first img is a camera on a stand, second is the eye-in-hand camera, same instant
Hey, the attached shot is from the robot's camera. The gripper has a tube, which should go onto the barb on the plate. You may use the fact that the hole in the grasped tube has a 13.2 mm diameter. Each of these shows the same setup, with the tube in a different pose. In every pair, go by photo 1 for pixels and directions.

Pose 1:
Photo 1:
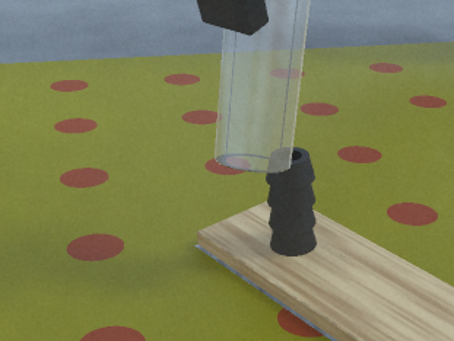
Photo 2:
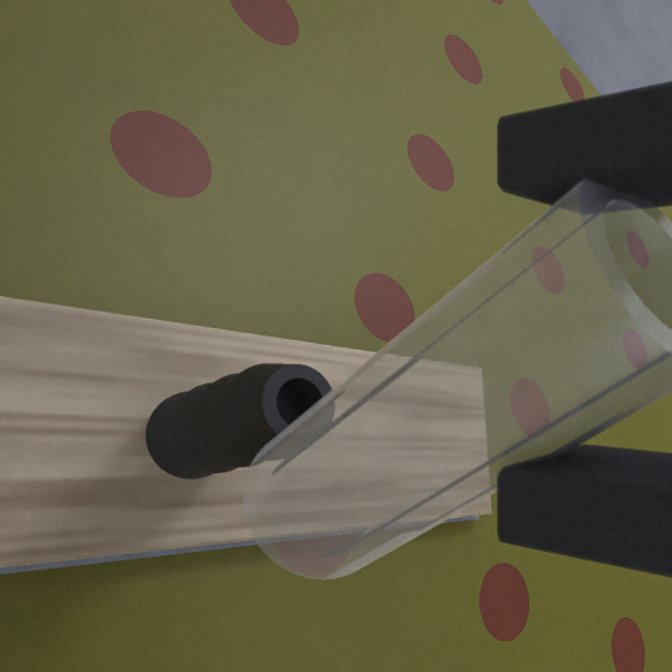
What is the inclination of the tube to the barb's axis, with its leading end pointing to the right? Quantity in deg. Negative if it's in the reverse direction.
-10

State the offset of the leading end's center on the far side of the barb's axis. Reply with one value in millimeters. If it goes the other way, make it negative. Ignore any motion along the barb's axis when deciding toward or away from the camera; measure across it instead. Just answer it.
-8.2

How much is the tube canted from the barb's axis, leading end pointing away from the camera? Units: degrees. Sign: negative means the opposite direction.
-13
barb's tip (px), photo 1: (289, 155)

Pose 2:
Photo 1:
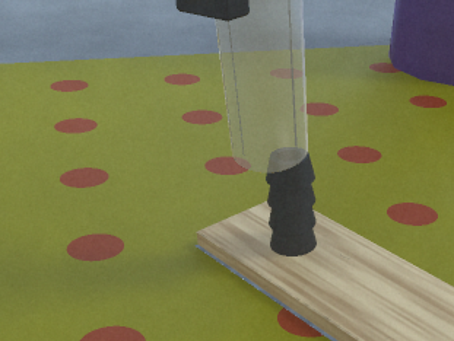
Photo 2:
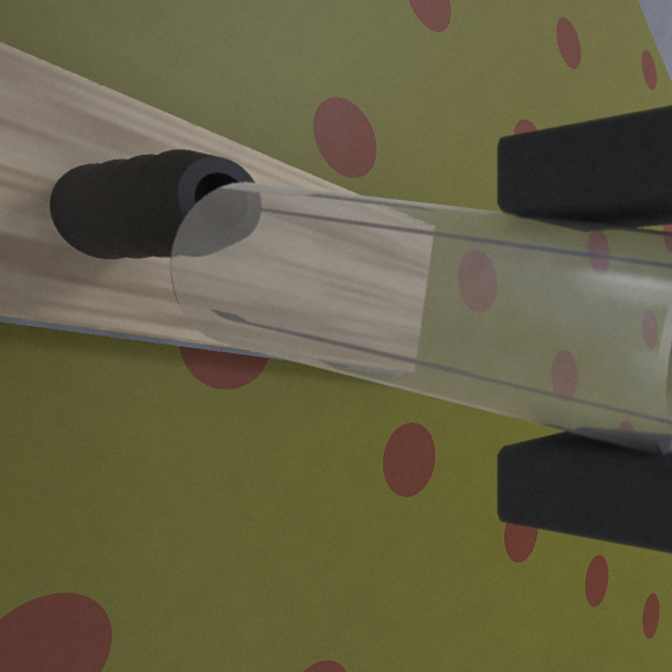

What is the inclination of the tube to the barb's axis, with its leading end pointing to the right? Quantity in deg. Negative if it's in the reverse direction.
1

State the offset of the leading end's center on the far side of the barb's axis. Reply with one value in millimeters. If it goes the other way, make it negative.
-5.8

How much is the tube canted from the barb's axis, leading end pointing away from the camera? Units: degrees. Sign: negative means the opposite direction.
10
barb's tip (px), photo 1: (289, 155)

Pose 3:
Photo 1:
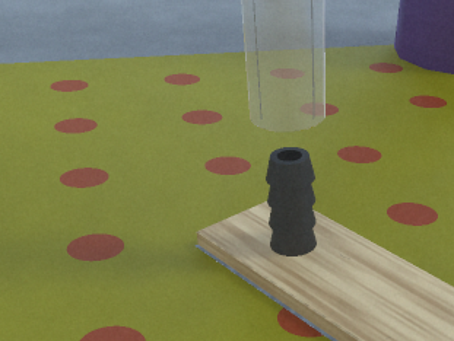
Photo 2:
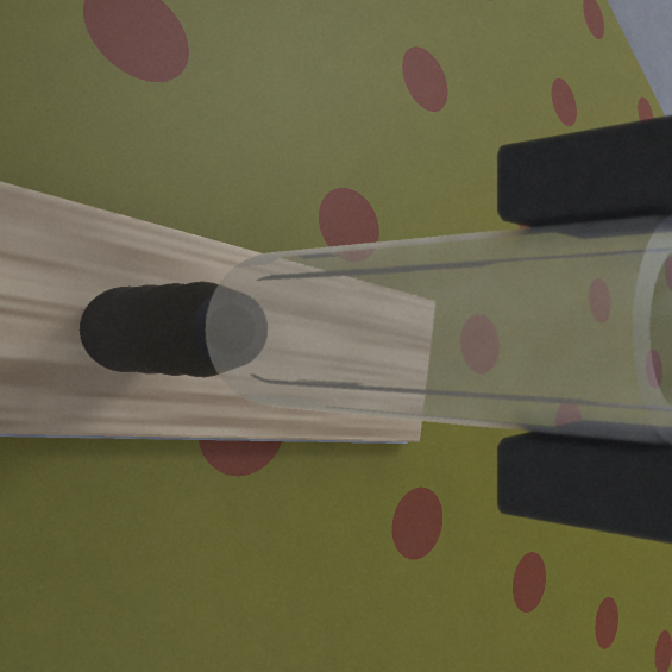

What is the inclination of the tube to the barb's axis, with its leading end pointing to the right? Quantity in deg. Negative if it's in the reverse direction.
0

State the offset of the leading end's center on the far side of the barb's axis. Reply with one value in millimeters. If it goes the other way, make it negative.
0.0

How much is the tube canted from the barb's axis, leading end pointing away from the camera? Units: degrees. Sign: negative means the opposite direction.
0
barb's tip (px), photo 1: (289, 155)

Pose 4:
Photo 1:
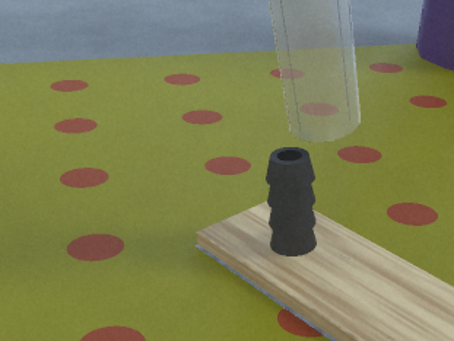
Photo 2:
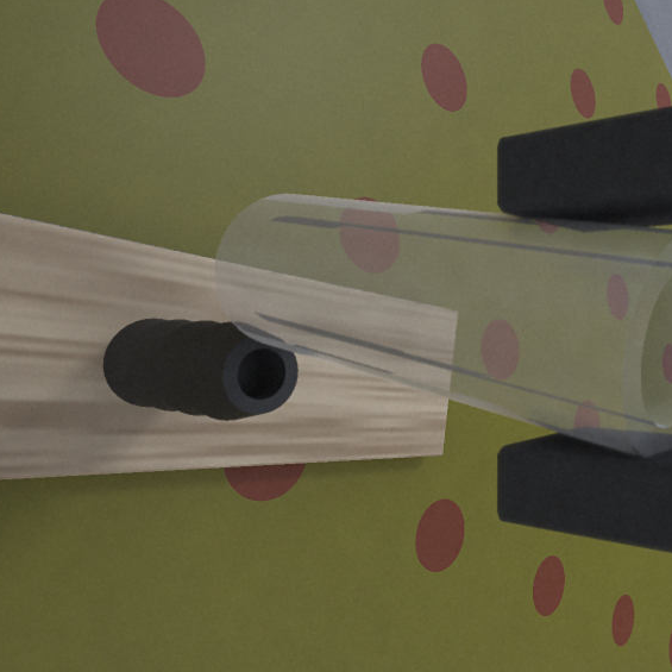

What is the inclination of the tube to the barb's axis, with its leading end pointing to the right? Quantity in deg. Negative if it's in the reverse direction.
6

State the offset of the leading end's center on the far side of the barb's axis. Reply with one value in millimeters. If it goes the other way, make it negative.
8.9

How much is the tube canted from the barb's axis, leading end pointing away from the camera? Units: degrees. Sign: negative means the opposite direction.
5
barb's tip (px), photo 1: (289, 155)
